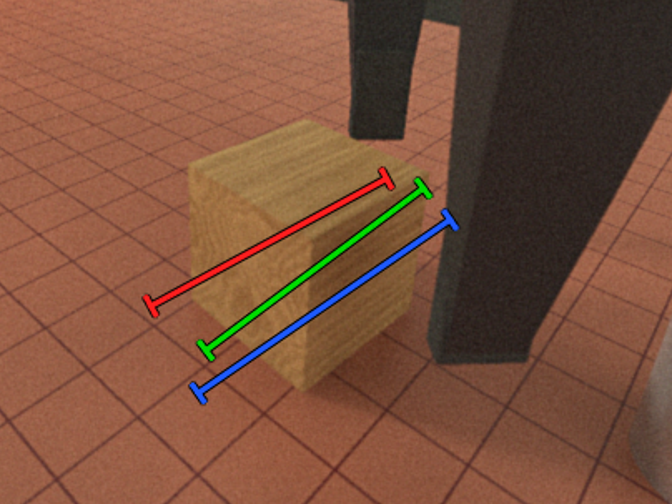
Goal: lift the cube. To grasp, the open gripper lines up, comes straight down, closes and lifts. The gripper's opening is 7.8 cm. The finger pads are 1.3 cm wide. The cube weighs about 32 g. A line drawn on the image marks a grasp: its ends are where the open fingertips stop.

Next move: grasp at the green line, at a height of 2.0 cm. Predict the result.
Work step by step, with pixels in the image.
Open fingertips: (205, 350) and (423, 188)
Way in: clear.
The fingers overlap it by 1.8 cm from their tips.
Width at the pads: 3.8 cm
Once gripped, the pads press on it about 5° from head-on.
Weight: about 32 g
Center of mass: (304, 239), 0.9 cm horizontally from the middle of where it's gripped
The pads can hold that.
Answer: It's held firmly, and lifts cleanly.
